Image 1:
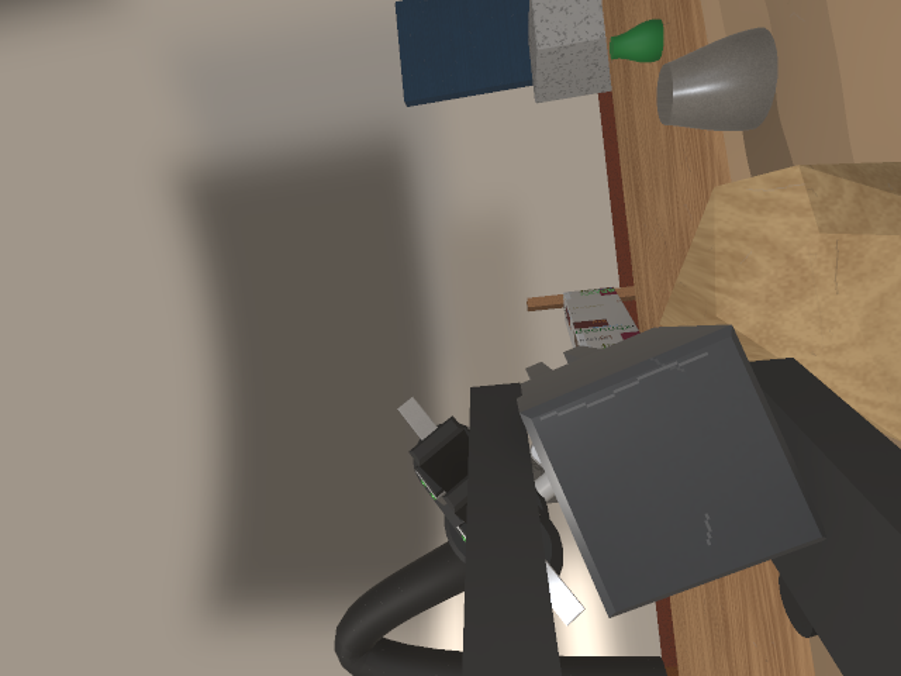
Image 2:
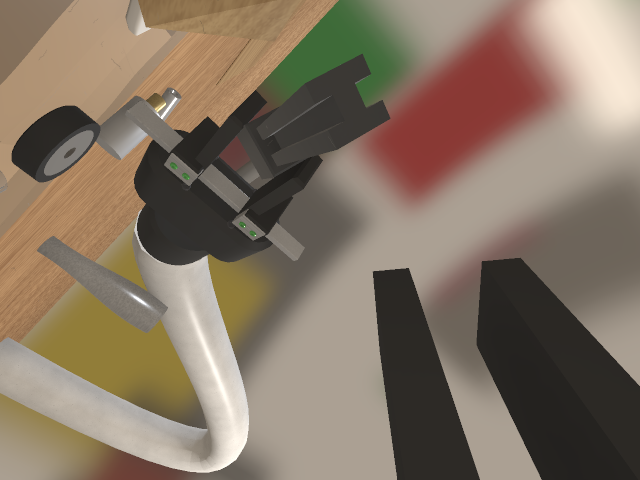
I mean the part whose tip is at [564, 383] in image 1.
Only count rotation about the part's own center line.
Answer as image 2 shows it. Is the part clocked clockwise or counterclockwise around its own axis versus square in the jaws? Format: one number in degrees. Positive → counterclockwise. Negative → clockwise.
-18

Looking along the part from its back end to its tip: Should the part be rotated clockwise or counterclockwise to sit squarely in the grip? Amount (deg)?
Clockwise, 18 degrees
